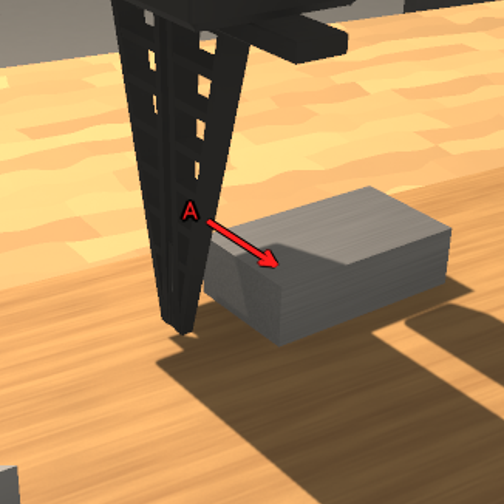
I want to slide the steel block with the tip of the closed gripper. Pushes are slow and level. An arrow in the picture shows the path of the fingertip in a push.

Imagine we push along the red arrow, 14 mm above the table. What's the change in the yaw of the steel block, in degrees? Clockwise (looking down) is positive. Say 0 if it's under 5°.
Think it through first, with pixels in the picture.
The push goes from (209, 222) to (274, 264).
In the picture, it goes mostly right.
The center of mass is at (327, 259). Projected to the push's height, it's at (328, 254).
The push's line passes below the center of mass.
Pushing right, below the center of mass, turns it counterclockwise.
Answer: -25
